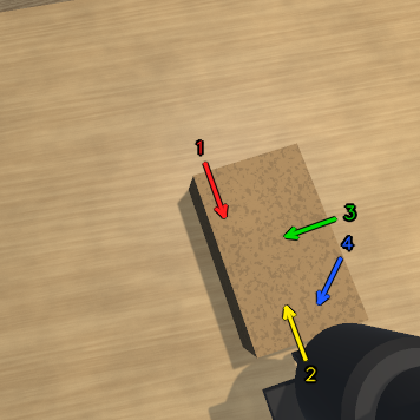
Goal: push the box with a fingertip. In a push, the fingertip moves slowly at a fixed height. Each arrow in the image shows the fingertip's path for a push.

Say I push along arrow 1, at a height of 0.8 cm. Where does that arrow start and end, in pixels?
From (205, 163) to (224, 216)

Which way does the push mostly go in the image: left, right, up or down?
down

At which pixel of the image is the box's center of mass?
(269, 247)

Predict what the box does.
It slides, and turns counterclockwise by about 5° (seen from above).
